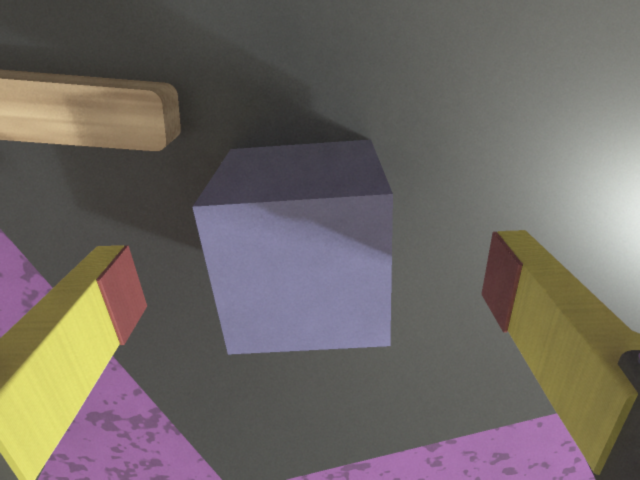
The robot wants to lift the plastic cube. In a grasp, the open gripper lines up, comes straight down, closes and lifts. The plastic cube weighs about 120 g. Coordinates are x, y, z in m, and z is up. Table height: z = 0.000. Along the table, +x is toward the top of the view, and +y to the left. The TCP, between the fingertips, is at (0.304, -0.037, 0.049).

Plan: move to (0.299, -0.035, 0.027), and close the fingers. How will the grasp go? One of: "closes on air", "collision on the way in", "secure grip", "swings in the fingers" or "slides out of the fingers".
secure grip

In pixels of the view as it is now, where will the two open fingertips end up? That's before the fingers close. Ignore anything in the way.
(158, 252) and (451, 241)

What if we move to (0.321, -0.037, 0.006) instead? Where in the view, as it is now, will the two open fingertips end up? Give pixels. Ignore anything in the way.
(175, 168) and (452, 157)

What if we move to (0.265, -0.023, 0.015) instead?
(157, 309) and (401, 301)

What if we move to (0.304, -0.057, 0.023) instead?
(225, 233) and (516, 222)

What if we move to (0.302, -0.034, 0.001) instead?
(180, 212) and (433, 202)

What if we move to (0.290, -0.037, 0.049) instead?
(148, 315) and (477, 304)
